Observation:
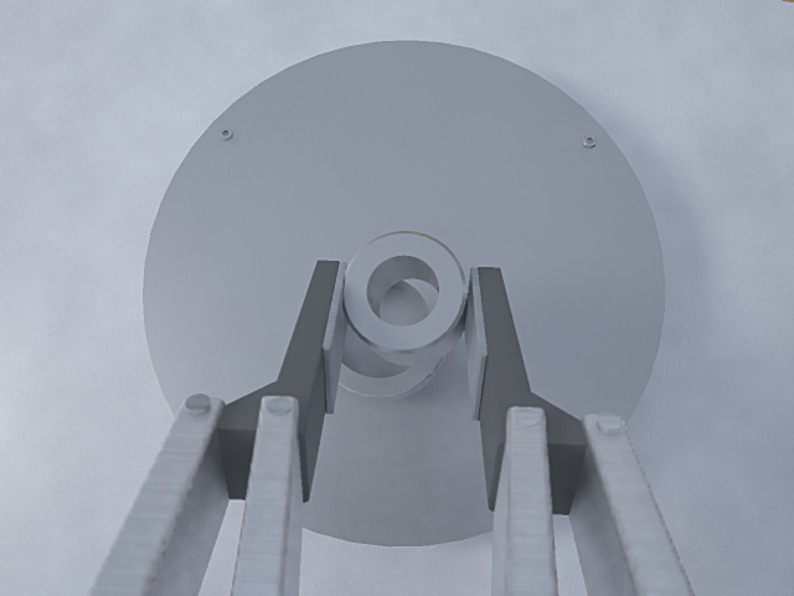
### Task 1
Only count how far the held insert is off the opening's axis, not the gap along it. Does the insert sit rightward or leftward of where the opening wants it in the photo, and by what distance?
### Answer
Rightward, 10 mm
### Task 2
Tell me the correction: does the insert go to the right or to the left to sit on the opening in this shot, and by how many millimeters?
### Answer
To the left, 10 millimeters
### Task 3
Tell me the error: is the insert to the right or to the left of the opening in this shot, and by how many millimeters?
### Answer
To the right, 10 millimeters
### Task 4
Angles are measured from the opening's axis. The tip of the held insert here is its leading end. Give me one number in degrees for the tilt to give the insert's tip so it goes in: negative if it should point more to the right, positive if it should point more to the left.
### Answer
+4°
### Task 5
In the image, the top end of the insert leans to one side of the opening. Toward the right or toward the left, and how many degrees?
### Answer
Toward the left, 4°
